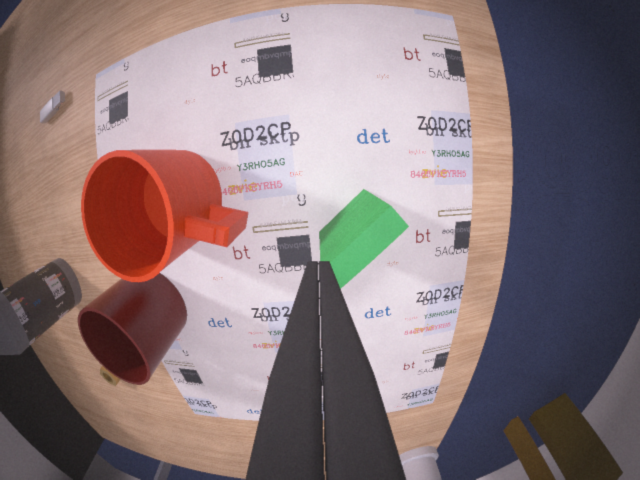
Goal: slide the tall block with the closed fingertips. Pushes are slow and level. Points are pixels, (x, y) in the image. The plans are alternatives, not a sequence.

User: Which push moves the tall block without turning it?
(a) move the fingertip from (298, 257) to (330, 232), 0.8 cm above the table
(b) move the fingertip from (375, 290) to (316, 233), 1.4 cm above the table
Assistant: (a)
